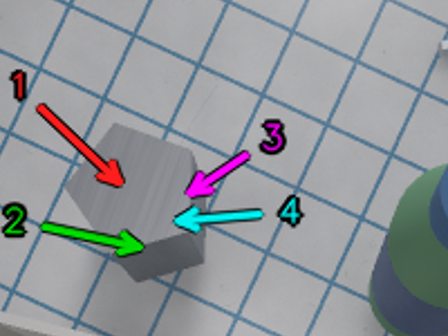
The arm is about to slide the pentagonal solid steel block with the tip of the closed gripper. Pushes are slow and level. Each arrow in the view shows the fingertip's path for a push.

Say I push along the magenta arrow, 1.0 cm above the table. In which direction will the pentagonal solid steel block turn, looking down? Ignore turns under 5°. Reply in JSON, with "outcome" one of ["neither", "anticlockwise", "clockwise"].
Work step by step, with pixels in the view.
The push goes from (245, 155) to (190, 192).
In the view, it goes mostly left.
The center of mass is at (146, 209). Projected to the push's height, it's at (152, 218).
The push's line passes through the center of mass.
Pushing left, through the center of mass, slides it with almost no turn.
Answer: {"outcome": "neither"}
